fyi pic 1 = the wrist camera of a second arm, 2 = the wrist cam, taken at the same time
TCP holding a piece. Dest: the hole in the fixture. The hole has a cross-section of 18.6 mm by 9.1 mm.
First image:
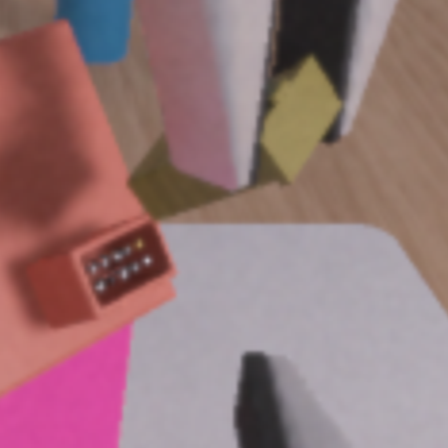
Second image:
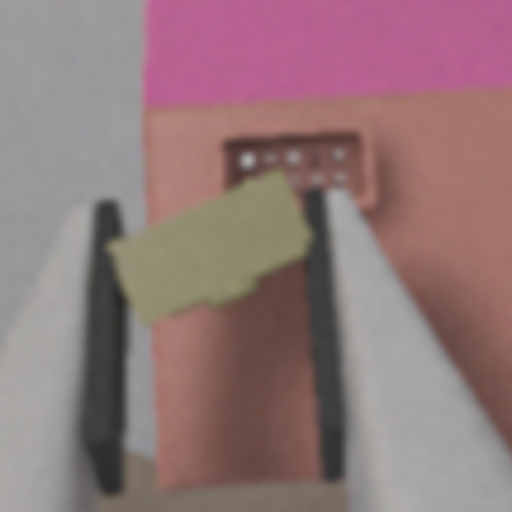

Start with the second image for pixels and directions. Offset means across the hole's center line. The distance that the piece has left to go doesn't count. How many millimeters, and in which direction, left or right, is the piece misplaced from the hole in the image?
9.0 mm, left
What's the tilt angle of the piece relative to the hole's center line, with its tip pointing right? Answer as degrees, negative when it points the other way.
0
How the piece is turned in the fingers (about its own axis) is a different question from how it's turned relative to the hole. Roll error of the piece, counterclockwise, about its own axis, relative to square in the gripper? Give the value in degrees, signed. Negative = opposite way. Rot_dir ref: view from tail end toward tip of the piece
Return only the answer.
+21
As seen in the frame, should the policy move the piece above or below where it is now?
Above
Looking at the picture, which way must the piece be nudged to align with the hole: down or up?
Up
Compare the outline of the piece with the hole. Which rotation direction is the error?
Counterclockwise
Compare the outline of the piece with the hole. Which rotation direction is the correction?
Clockwise
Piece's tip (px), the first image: [164, 169]
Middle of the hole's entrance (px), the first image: [127, 263]
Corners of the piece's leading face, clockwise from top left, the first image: [174, 116], [203, 156], [154, 224], [122, 183]
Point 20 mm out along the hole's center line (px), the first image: [217, 236]
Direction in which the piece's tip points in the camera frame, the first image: [-0.62, 0.17, 0.77]
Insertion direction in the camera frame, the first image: [-0.62, 0.17, 0.76]
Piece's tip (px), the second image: [222, 258]
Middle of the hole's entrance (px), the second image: [294, 167]
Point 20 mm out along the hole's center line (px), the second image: [296, 148]
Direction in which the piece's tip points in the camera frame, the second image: [-0.02, 0.13, 0.99]
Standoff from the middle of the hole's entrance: 6.0 mm
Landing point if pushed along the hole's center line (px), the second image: [224, 260]
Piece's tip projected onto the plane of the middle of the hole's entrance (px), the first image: [139, 178]
